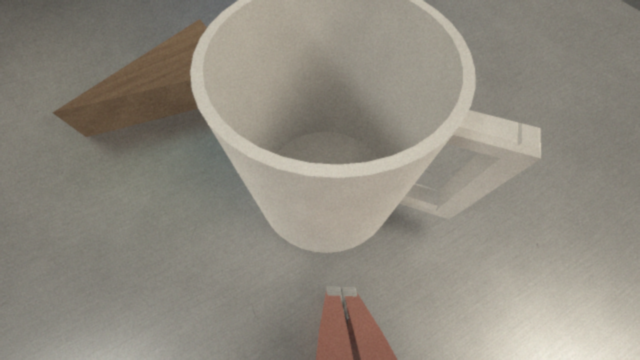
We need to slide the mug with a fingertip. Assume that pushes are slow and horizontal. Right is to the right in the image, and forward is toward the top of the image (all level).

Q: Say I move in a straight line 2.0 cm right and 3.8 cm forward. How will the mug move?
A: It slides, and turns counterclockwise by about 15° (seen from above).
